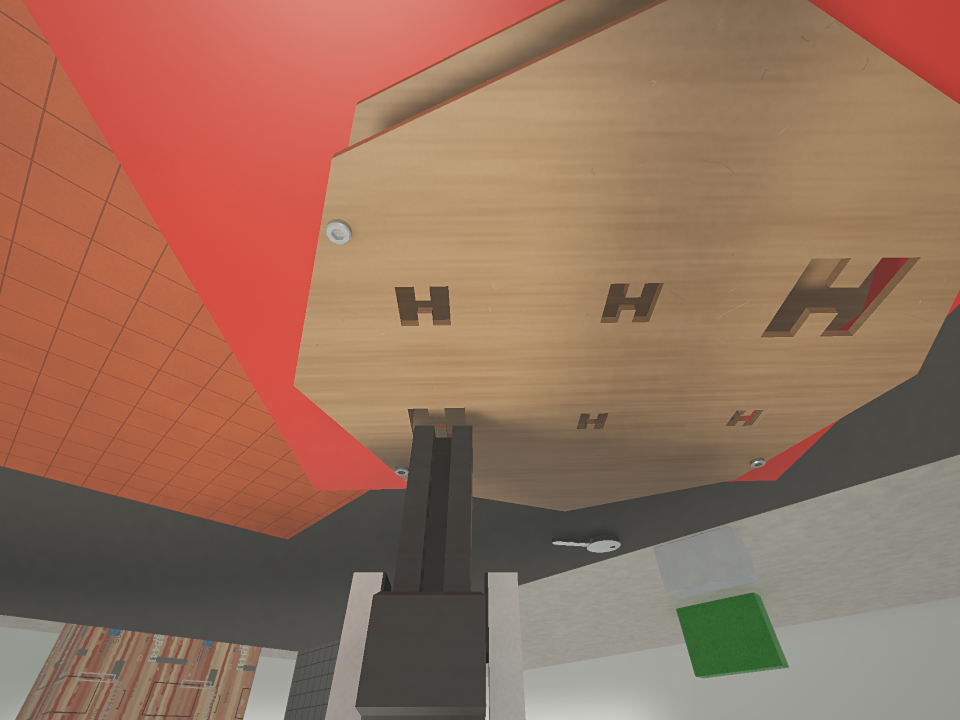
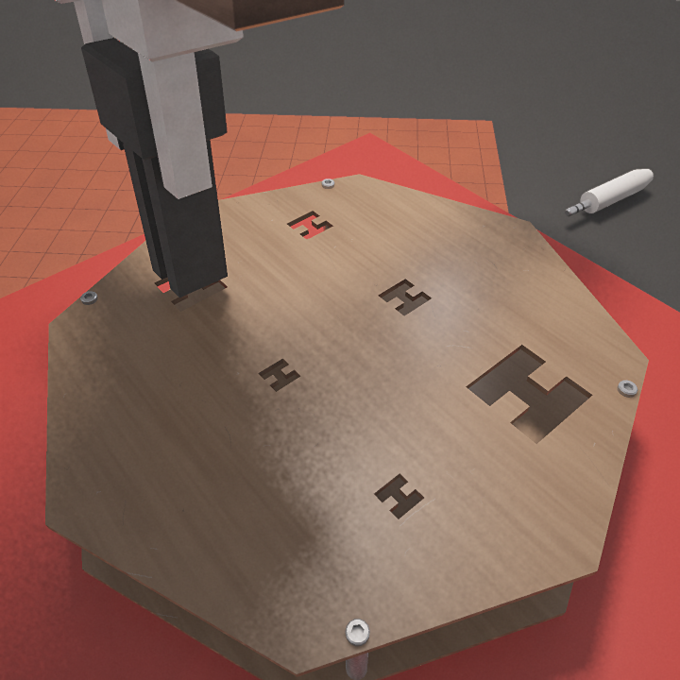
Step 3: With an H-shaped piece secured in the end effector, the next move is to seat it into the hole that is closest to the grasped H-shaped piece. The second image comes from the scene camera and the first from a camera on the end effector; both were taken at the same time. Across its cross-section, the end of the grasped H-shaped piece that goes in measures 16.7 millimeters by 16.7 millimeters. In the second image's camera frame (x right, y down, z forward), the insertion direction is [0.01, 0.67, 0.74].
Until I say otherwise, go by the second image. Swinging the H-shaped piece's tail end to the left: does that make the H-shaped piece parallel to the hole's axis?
Yes

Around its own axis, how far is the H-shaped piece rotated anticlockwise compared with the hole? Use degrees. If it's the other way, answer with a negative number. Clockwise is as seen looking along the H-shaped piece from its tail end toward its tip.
0

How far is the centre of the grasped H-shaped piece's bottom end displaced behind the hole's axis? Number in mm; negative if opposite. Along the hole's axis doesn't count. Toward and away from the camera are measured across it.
-2.2

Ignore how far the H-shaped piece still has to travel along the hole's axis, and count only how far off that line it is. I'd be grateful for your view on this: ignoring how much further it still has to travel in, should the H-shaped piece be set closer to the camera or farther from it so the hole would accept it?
farther

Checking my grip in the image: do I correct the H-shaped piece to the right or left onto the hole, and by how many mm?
Left, 0.7 mm

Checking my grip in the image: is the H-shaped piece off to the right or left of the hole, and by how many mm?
Right, 0.7 mm

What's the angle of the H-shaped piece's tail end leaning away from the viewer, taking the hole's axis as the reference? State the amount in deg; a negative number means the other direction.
3

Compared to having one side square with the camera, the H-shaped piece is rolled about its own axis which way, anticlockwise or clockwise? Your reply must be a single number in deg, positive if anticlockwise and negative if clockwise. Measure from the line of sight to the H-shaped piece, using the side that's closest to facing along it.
24

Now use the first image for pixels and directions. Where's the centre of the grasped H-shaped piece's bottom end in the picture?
(445, 442)

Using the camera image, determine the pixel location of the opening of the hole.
(438, 424)

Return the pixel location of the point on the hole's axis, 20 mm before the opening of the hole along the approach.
(435, 484)

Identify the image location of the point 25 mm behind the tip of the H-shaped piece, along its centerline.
(439, 521)

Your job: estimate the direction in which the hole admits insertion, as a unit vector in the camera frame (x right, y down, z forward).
[-0.02, -0.74, 0.67]

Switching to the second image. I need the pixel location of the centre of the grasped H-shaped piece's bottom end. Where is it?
(190, 273)

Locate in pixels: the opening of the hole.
(190, 285)

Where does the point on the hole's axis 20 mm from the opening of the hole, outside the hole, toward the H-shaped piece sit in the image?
(177, 234)

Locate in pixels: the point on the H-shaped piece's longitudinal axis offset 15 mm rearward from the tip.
(182, 232)

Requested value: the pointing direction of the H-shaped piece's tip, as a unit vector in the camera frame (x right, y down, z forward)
[-0.03, 0.72, 0.70]

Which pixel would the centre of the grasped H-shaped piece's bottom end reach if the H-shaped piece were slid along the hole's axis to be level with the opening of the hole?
(194, 288)

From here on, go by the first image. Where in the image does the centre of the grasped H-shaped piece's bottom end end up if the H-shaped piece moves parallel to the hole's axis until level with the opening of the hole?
(445, 424)

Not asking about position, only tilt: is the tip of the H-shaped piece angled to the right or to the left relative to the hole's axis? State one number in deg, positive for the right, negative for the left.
2

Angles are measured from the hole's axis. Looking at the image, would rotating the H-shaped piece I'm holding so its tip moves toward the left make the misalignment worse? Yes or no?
No
